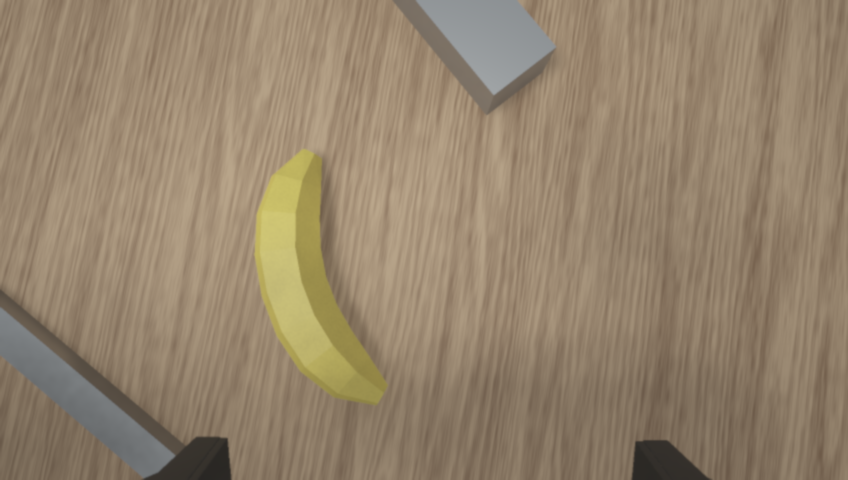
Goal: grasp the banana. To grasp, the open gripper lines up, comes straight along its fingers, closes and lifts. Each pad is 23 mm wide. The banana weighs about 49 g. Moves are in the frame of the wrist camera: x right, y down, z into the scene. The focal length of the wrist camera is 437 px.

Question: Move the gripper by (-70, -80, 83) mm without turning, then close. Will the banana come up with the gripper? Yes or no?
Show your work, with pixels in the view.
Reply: Open fingertips: (159, 203) and (392, 203)
Their height above the table: 8 mm
Way in: clear.
The fingers overlap it by 21 mm from their tips.
Width at the pads: 29 mm
Once gripped, the pads press on it about 5° from head-on.
Weight: about 49 g
Center of mass: (305, 283)
The pads can hold that.
Answer: Yes

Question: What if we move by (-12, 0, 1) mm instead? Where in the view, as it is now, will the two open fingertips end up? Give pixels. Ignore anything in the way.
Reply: (188, 473) and (582, 477)

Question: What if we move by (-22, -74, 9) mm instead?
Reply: (169, 206) and (538, 206)

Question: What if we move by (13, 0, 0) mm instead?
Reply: (282, 475) and (681, 479)

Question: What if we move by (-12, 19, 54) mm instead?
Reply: (261, 448) and (533, 450)

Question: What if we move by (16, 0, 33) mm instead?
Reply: (321, 423) and (631, 426)

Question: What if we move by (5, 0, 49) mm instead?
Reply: (302, 406) and (582, 408)
